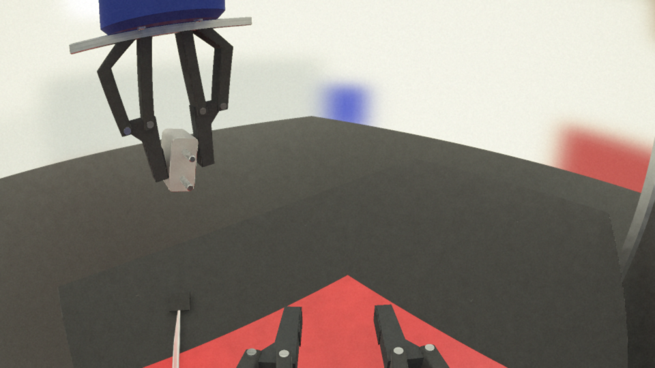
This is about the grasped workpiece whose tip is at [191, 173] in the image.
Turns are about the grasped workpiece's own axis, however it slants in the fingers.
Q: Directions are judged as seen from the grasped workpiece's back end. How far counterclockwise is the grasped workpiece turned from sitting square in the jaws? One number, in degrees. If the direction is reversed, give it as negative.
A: +15.8
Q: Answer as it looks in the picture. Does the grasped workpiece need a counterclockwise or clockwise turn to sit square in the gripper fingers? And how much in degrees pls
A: 15.8° counterclockwise
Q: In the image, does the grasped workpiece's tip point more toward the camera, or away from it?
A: Toward
